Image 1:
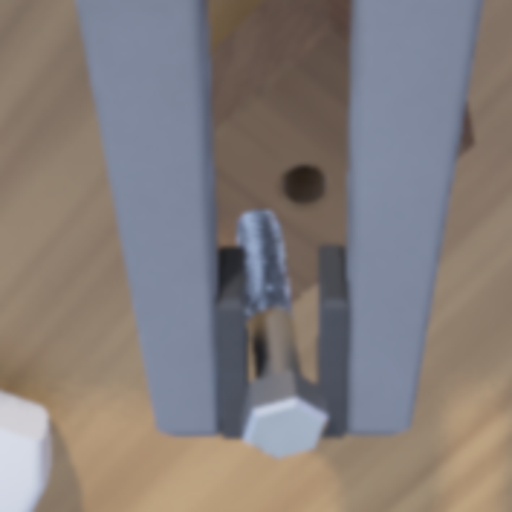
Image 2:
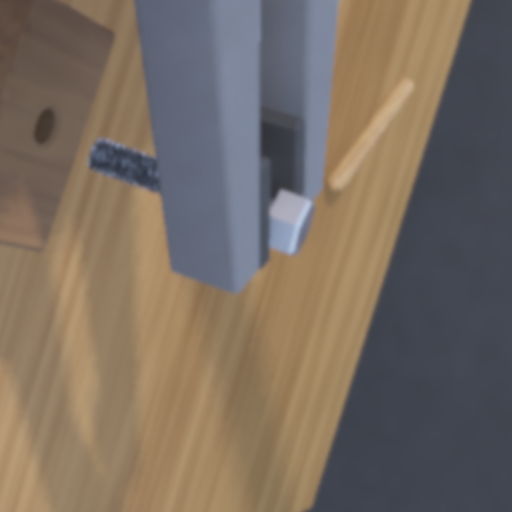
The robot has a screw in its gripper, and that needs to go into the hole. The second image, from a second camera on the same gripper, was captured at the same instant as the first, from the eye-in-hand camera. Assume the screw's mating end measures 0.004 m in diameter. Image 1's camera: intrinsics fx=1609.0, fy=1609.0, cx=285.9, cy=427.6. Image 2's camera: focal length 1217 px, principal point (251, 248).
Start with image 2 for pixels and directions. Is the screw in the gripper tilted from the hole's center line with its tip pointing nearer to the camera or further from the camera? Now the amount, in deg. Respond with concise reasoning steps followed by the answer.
If it were straight, the screw would be seen about 61° from end-on
It's seen about 69° from end-on
Its tail end leans 69 - 61 = 8° further from the camera, so its tip points nearer to the camera
So: nearer, 8 deg
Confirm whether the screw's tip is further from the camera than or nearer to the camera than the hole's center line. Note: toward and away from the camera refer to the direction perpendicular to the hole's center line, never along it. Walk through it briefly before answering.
Image 2: tip at (95, 153), hole at (47, 127)
Image 1: tip at (257, 225), hole at (304, 187)
Let g be the gap along the axis, d the offset away from image 2's camera, and s the offset downward in image 2
s ≈ 1.2 mm
In image 2 it looks 5.9 mm out along the axis: 0.85 g + 0.53 d = 5.9
In image 1 it looks -4.4 mm across the axis (right is positive): 0.73 d - 0.68 s = -4.4
Solving: g = 10.0 mm, d = -4.9 mm
So: nearer
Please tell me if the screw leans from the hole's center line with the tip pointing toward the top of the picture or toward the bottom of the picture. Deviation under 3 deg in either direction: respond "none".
none
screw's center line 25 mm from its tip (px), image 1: (285, 427)
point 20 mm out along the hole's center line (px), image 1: (308, 310)
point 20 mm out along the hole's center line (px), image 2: (192, 173)
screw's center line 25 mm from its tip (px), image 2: (300, 227)
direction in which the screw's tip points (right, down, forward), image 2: [-0.92, -0.34, 0.21]
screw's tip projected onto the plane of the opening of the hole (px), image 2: (23, 130)
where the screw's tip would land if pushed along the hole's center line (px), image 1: (258, 167)
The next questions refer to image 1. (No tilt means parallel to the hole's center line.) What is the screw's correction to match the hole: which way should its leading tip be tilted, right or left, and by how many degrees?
Right, 5 degrees
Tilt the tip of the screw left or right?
Right
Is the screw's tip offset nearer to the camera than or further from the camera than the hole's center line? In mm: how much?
nearer, 2.3 mm
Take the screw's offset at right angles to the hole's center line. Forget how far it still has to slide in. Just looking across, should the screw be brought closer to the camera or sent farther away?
farther away
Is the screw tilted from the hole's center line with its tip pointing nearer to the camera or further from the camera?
nearer
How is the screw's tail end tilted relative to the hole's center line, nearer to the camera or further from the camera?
further
